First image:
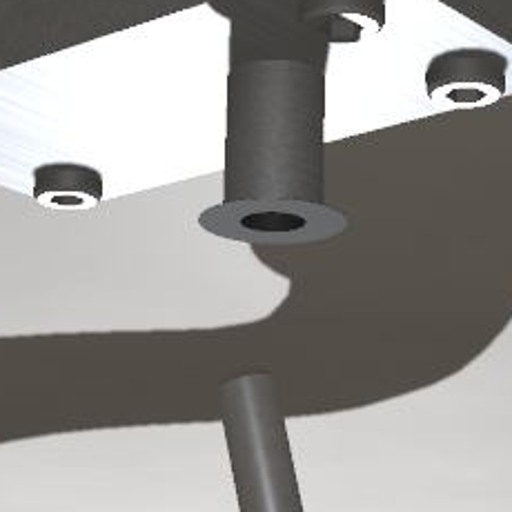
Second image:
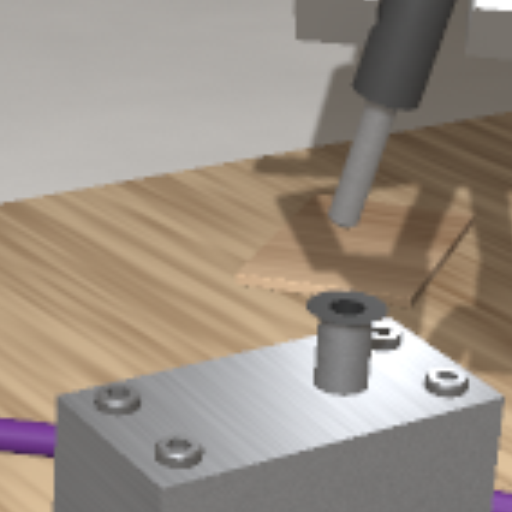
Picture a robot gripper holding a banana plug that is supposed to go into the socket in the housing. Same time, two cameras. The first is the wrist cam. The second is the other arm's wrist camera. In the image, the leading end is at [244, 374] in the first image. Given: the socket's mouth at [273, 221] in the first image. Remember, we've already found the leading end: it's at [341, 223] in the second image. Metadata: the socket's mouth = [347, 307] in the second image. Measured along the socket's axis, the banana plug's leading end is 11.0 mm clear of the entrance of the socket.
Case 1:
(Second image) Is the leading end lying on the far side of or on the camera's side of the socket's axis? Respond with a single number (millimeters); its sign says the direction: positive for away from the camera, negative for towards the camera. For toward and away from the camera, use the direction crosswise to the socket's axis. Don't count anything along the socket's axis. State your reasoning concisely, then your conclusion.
The second image: leading end at [341, 223], socket at [347, 307]
The first image: leading end at [244, 374], socket at [273, 221]
Let g be the gap along the axis, d the offset away from the second image's camera, and s the offset to the right in the second image
s ≈ -1.6 mm
In the second image it looks 10.6 mm out along the axis: 0.9 g + 0.43 d = 10.6
In the first image it looks 10.1 mm out along the axis: 0.95 g - 0.3 d - 0.02 s = 10.1
Solving: g = 11.1 mm, d = 1.5 mm
Answer: +1.5
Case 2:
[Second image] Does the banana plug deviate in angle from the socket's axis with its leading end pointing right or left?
Left
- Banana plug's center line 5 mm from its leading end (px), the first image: [259, 449]
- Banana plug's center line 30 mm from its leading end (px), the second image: [416, 6]
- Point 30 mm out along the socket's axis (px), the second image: [366, 86]
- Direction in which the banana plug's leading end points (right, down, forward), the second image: [-0.33, 0.88, 0.34]
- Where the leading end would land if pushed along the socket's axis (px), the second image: [335, 302]
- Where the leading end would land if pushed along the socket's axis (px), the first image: [248, 215]
